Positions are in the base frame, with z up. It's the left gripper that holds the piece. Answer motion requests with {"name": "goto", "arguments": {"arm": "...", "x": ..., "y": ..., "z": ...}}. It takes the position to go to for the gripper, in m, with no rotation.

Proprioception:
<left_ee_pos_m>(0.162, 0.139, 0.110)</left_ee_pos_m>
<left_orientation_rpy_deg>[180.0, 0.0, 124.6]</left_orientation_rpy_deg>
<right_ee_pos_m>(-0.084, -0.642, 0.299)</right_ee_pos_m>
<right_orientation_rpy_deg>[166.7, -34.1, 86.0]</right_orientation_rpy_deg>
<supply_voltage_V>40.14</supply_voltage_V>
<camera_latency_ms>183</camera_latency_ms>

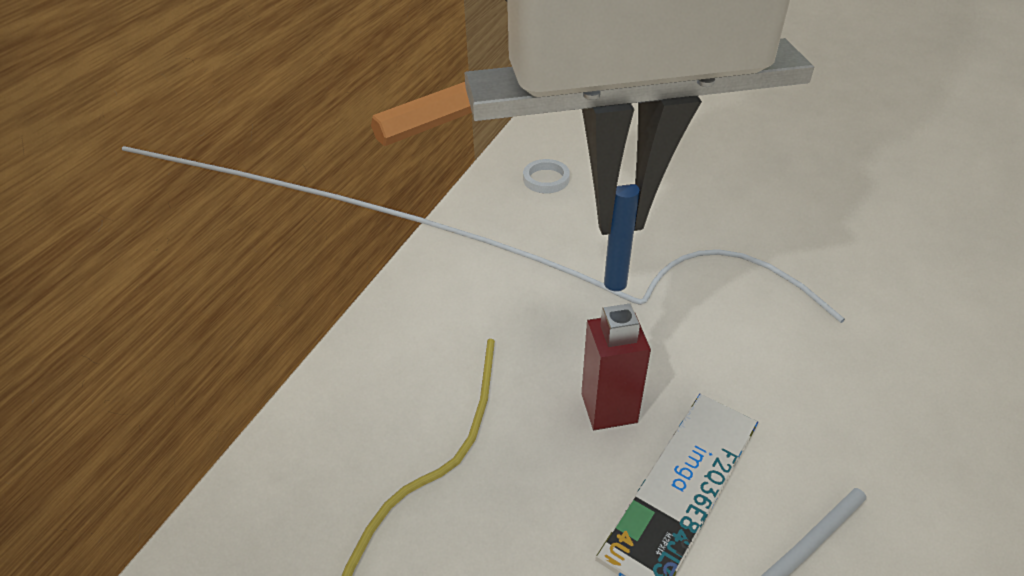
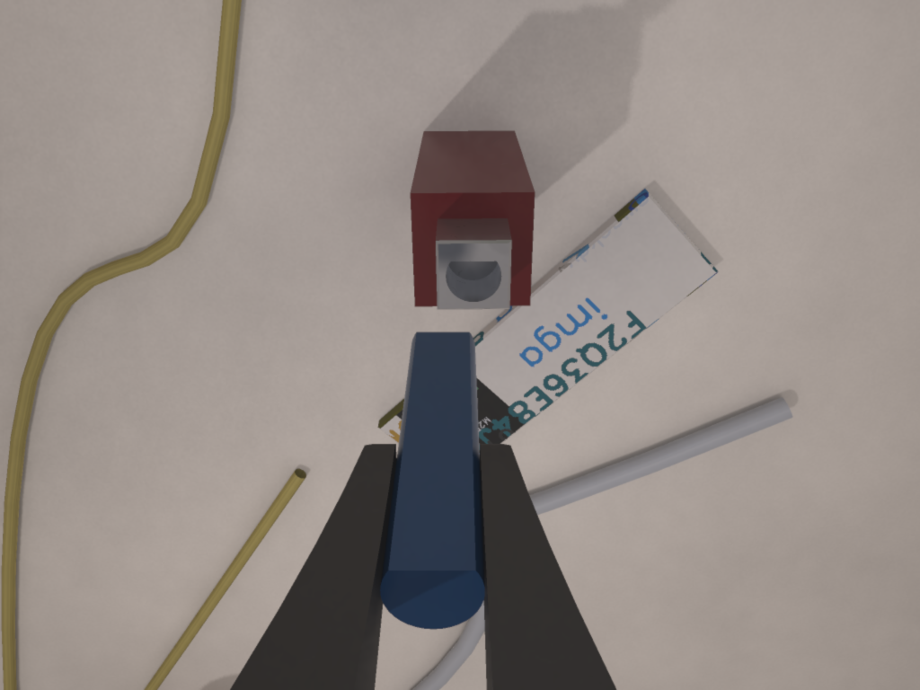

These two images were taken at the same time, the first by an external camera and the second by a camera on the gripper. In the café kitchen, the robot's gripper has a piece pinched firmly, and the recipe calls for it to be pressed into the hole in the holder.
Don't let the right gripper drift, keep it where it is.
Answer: {"name": "goto", "arguments": {"arm": "right", "x": -0.084, "y": -0.642, "z": 0.299}}
